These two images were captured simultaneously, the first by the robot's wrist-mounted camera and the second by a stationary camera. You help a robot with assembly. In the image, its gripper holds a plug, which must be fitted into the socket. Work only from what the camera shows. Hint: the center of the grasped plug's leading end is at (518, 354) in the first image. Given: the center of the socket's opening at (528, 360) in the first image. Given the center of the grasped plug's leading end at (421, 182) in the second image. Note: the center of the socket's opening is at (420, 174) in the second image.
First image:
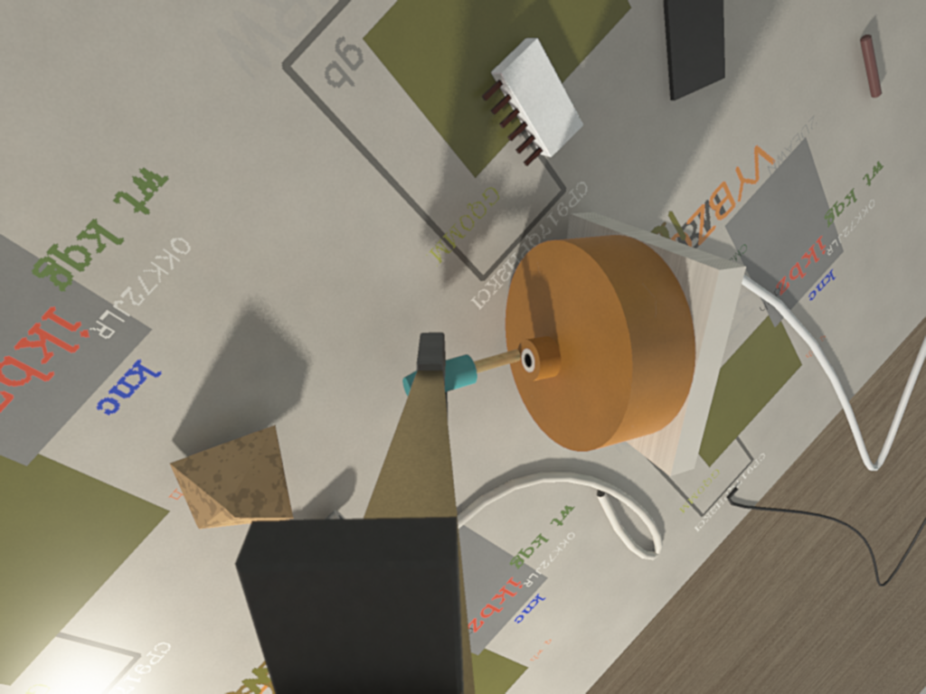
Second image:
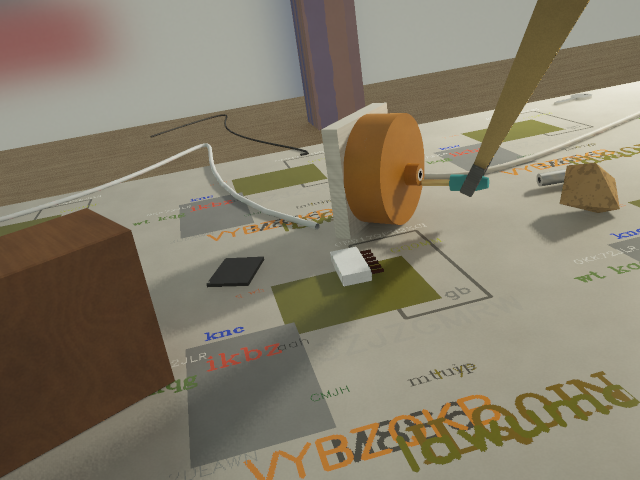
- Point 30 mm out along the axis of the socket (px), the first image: (443, 376)
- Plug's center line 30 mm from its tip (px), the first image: (435, 378)
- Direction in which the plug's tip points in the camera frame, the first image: [0.89, -0.25, 0.38]
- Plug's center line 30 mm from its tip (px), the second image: (471, 182)
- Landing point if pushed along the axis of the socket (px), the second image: (421, 182)
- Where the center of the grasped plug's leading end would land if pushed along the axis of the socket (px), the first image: (519, 354)
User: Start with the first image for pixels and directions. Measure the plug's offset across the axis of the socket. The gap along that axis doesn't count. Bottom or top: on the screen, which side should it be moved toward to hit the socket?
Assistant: bottom
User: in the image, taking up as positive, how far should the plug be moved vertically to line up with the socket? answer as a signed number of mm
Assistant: -2 mm
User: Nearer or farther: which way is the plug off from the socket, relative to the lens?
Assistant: Farther
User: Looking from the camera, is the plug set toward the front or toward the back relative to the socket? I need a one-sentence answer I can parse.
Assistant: It is set toward the back.
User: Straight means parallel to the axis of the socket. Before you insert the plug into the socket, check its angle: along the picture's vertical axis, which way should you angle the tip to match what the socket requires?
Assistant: Down
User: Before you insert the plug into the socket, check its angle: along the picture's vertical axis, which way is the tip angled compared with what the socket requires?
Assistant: Up
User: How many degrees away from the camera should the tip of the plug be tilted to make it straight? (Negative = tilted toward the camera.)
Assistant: 3°
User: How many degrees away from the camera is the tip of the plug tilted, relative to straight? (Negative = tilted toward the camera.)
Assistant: -3°
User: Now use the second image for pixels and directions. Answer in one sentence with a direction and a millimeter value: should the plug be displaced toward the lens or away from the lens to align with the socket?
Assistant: It should be displaced 2 mm toward the lens.
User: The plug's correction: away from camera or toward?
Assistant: Toward the camera.
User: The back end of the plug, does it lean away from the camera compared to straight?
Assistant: Yes
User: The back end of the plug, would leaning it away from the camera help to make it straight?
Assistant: No
